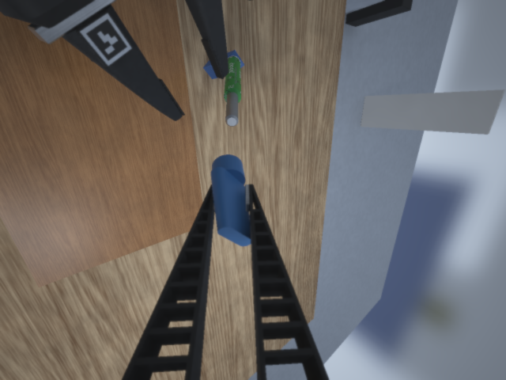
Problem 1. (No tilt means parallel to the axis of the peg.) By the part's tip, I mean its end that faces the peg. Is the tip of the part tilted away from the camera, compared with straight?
Yes
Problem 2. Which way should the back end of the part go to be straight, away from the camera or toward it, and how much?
Away from the camera, 3 degrees.
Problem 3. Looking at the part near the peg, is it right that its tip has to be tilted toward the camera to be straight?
Yes
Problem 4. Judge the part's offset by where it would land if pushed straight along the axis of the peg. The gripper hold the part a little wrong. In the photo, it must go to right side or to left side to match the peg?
Right side
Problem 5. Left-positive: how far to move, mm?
-2.5 mm
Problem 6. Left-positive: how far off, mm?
2.5 mm
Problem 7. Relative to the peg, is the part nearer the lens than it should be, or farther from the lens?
Nearer
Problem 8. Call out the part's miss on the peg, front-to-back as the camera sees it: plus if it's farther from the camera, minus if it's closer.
-4.8 mm
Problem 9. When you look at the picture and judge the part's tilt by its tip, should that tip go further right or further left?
The tip should go further right.
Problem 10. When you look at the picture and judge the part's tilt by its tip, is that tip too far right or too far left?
The tip is too far left.
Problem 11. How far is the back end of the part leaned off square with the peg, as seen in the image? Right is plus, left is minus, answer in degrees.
6°
